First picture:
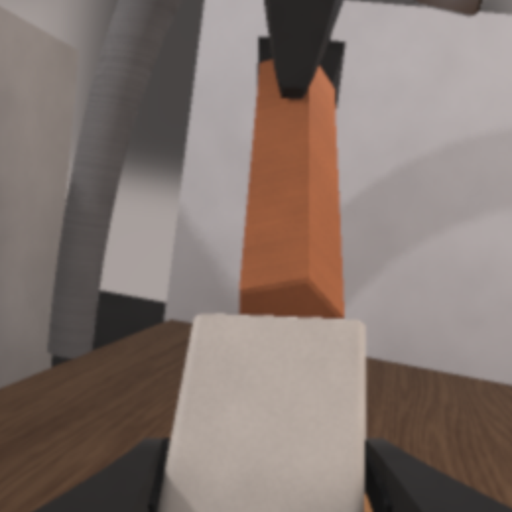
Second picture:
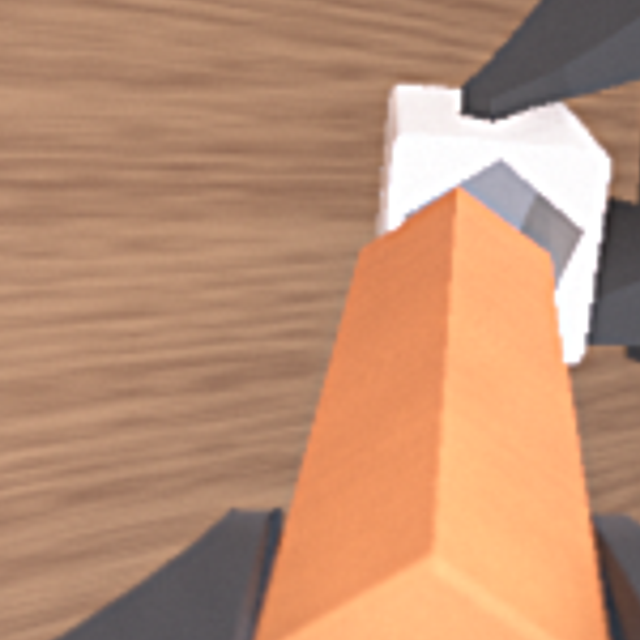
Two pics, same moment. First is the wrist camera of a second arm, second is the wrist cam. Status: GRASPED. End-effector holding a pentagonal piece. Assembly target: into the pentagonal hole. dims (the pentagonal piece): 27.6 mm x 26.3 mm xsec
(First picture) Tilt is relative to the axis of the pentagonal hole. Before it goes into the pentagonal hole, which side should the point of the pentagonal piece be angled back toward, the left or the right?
It should be angled back toward the left.
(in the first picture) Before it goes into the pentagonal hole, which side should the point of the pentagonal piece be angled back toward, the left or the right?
It should be angled back toward the left.
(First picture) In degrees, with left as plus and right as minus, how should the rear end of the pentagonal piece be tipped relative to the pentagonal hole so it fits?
-3°
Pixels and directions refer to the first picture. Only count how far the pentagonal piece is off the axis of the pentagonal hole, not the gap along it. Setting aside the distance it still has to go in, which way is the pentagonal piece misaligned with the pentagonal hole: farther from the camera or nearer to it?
Farther
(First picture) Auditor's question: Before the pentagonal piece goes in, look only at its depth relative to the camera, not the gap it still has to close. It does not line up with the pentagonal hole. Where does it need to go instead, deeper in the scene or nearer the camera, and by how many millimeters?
Nearer the camera, 6.7 mm
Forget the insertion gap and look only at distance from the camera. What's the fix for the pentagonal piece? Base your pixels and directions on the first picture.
Move it toward the camera.
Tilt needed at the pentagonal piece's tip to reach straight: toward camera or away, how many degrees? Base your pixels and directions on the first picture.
Away, 4°
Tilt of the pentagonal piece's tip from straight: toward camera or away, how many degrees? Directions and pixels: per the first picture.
Toward, 4°
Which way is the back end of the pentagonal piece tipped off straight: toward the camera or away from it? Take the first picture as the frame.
The back end is tipped away from the camera.
